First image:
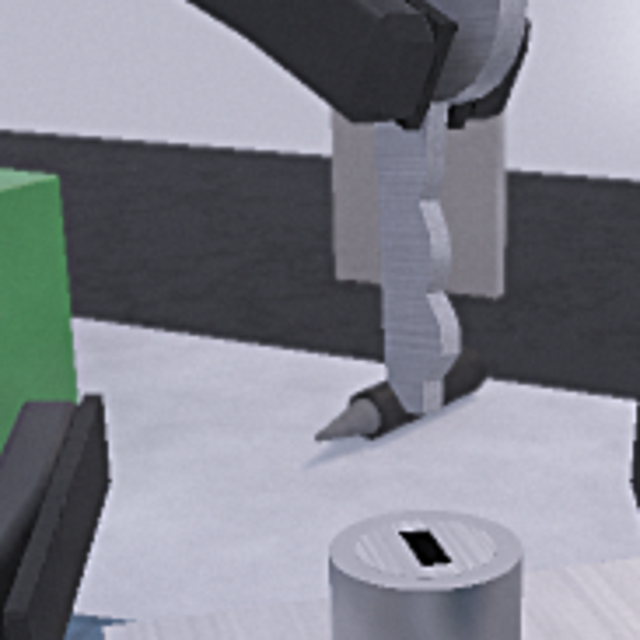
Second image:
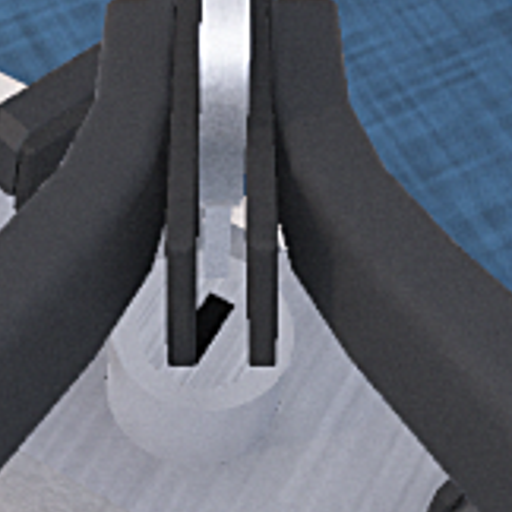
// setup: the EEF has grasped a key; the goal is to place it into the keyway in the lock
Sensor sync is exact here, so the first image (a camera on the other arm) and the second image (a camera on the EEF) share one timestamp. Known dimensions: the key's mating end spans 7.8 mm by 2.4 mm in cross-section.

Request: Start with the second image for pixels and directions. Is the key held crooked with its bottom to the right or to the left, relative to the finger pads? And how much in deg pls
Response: left, 1 degree
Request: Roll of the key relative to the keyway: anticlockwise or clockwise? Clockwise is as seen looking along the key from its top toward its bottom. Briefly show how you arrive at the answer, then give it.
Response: Across its bottom, its midline runs from [203, 254] to [228, 254]
Matched to the keyway, that would run from [205, 249] to [226, 259]
So it's rolled about 28° anticlockwise
Answer: anticlockwise
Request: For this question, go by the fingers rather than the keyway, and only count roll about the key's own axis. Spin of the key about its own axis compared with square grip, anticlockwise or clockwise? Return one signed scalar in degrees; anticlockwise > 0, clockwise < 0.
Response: -1
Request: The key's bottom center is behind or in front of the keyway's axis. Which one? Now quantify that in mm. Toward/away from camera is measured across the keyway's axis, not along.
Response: 0.0 mm
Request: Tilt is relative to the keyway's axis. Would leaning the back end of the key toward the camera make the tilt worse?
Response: Yes
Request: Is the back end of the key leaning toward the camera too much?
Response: Yes
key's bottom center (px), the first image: [424, 411]
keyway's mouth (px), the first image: [425, 547]
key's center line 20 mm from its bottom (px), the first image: [416, 197]
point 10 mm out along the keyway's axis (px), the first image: [424, 452]
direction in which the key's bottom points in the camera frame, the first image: [0.05, 0.97, 0.22]
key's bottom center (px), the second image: [216, 254]
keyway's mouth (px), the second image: [203, 328]
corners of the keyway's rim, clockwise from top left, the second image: [209, 291], [236, 305], [196, 366], [169, 352]
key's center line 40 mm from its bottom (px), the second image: [223, 31]
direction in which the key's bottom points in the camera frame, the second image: [-0.02, 0.52, 0.85]
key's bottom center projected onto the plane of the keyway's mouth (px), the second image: [203, 328]
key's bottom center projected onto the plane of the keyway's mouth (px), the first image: [425, 547]
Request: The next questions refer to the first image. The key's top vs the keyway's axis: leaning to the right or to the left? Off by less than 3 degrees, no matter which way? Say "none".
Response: none
